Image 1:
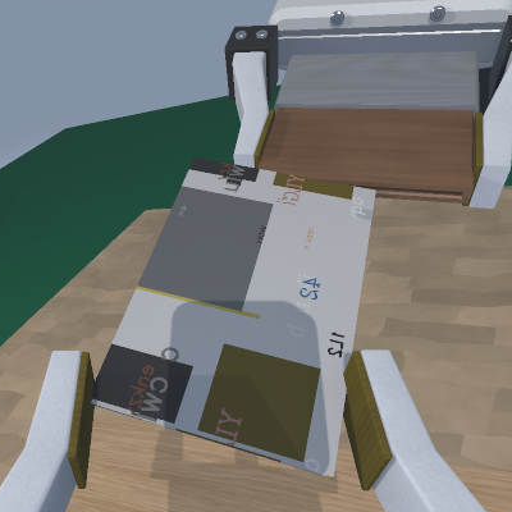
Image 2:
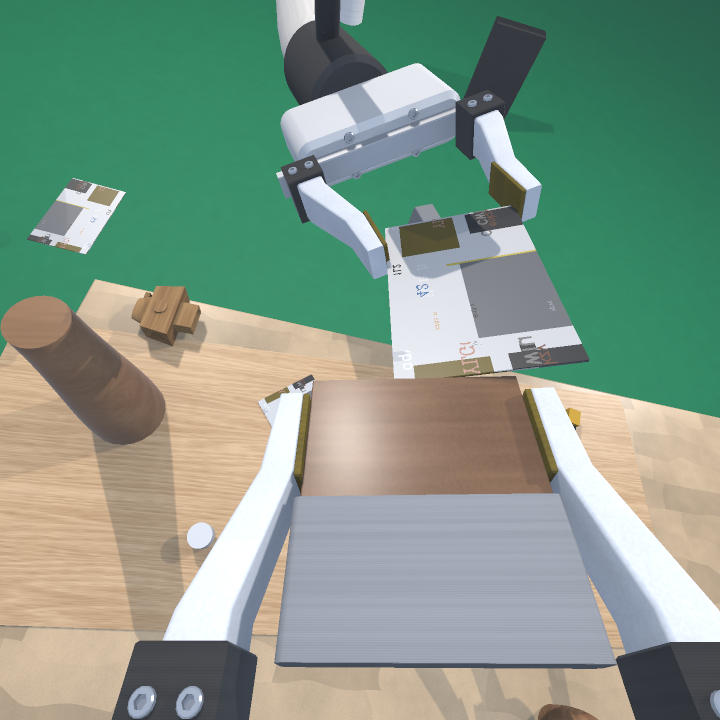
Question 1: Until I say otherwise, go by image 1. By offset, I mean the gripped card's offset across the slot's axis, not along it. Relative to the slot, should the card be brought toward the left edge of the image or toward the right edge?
It should be brought toward the right edge.
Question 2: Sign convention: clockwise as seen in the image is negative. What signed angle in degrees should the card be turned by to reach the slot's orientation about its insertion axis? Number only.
9.1
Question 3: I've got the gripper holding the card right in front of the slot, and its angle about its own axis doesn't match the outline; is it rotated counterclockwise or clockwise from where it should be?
It's rotated 9.1° clockwise from where it should be.
